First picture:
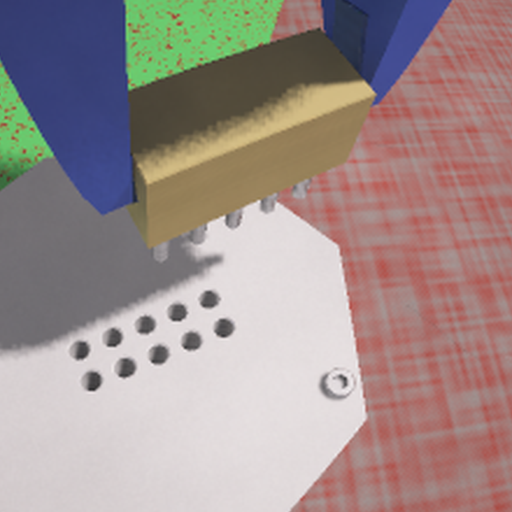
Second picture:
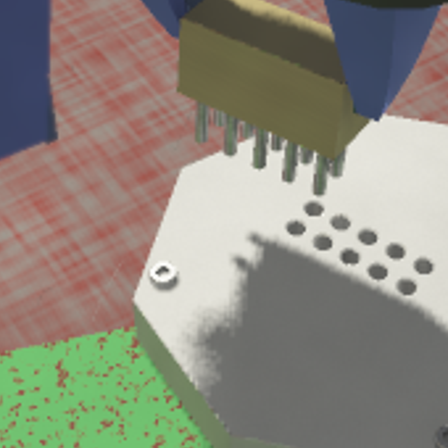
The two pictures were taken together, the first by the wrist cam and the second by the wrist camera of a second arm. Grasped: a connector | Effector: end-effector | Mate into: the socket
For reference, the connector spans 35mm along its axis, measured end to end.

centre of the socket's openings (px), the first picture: (150, 338)
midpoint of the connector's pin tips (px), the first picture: (222, 206)
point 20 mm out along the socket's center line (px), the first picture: (143, 296)
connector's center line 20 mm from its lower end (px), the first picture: (233, 149)
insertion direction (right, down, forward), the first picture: [-0.04, 0.56, 0.83]
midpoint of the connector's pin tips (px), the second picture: (267, 156)
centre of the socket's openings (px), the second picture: (359, 246)
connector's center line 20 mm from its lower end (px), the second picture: (275, 87)
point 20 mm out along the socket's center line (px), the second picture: (364, 190)
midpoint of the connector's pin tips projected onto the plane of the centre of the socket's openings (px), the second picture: (266, 230)
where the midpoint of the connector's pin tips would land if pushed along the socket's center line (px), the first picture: (219, 272)
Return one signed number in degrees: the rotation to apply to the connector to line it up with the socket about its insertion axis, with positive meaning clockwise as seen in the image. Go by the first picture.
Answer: 4.0
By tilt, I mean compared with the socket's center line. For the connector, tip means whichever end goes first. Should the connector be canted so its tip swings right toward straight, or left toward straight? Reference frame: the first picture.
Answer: Right
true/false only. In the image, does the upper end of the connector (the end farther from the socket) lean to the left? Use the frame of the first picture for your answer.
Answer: false
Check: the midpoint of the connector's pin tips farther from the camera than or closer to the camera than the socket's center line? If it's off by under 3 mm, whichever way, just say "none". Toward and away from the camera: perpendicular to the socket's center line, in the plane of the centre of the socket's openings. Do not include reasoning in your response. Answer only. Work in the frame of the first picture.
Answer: farther
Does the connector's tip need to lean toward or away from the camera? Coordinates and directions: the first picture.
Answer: It needs to lean toward the camera.
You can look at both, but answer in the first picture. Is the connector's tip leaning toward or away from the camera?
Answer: It's leaning away from the camera.
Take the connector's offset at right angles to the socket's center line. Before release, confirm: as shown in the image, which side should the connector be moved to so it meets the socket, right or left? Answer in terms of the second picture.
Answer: Right
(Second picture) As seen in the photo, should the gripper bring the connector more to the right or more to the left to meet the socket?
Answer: It should bring it more to the right.
